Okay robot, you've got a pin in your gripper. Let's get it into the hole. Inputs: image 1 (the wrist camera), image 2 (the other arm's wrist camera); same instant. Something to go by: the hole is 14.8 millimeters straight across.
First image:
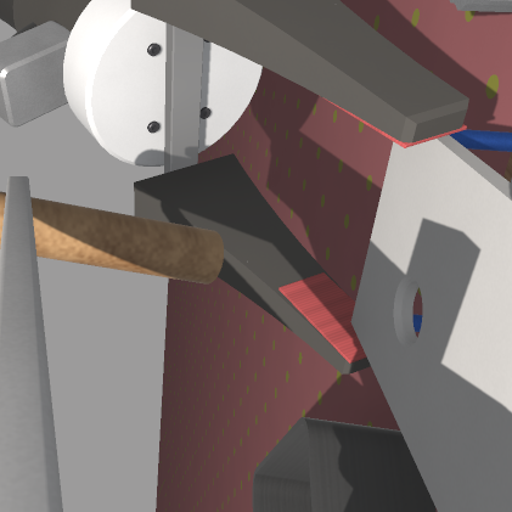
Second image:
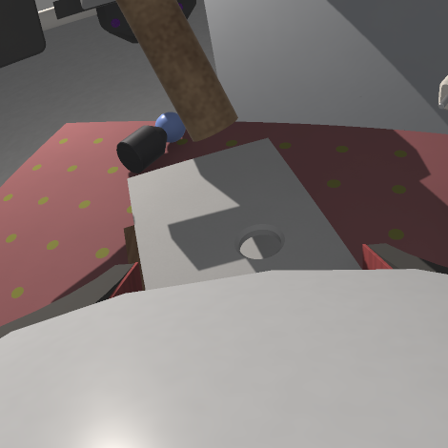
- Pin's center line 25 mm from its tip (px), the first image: (119, 241)
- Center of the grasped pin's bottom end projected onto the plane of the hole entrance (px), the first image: (410, 277)
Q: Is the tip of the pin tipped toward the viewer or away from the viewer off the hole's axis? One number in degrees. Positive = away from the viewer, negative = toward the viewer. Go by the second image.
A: -17.1
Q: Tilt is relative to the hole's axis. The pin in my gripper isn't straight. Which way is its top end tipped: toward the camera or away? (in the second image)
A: Away from the camera.
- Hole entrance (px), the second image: (259, 241)
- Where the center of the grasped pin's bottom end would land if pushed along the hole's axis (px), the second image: (240, 253)
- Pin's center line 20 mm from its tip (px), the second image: (180, 64)
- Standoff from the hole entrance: 47.8 mm
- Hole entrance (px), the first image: (407, 311)
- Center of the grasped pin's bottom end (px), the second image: (215, 128)
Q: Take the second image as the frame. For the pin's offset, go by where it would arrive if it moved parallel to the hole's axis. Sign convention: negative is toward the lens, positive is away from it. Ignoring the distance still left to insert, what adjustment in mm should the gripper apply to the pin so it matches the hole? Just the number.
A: 4.3
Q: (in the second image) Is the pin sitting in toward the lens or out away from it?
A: in
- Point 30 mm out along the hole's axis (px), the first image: (278, 297)
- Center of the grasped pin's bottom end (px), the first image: (209, 257)
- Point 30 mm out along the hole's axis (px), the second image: (247, 169)
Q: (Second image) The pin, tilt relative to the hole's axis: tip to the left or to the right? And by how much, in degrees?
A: 17.1° right
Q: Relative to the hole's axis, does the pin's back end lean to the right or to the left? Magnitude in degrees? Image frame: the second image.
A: 17.1° left
